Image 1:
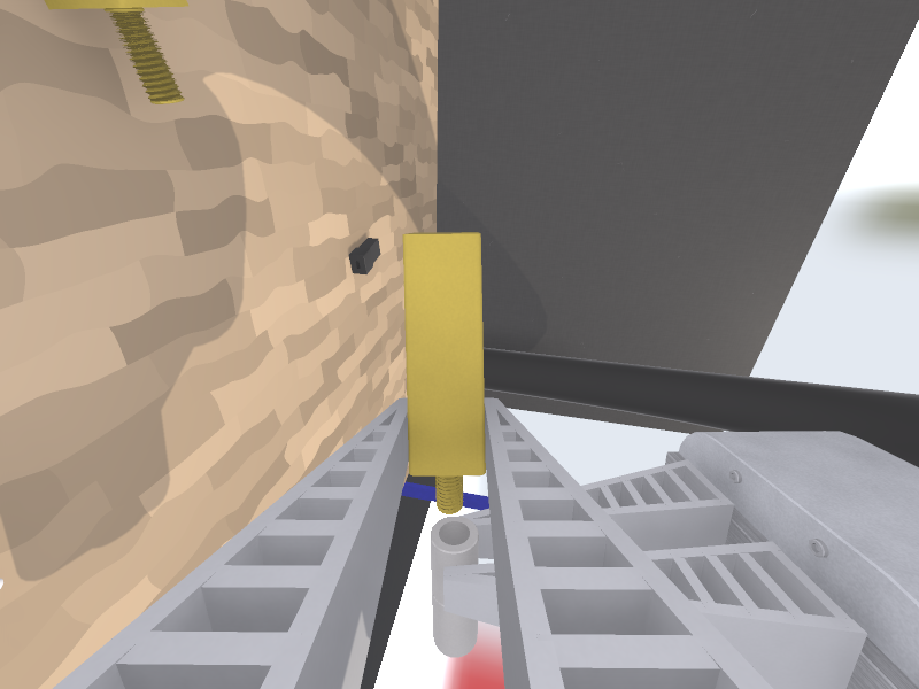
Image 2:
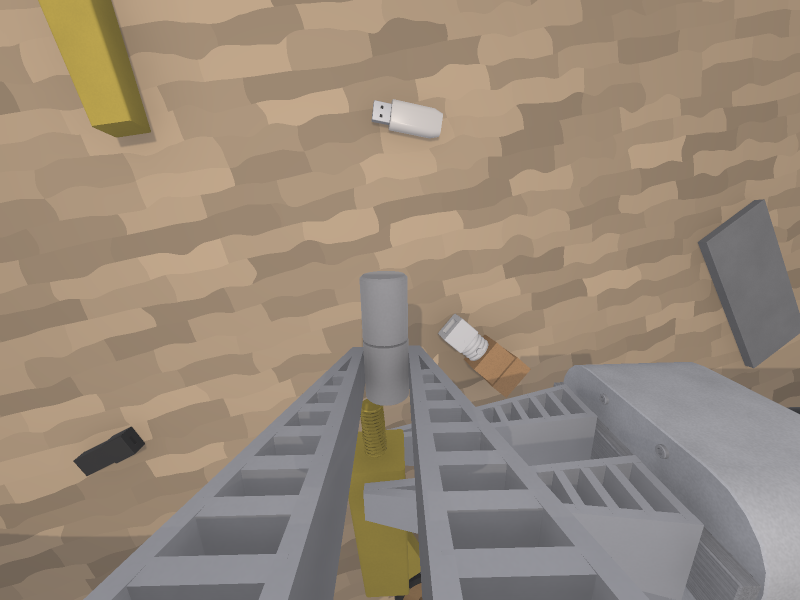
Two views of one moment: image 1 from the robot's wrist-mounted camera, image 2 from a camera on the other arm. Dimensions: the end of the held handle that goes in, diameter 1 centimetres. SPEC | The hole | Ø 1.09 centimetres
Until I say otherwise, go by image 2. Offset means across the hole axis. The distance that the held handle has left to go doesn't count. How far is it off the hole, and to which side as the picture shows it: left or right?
7 mm to the left
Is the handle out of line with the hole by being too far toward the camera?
No
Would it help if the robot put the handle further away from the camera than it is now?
No
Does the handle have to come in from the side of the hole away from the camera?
Yes
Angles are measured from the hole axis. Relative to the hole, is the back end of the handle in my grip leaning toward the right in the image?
Yes
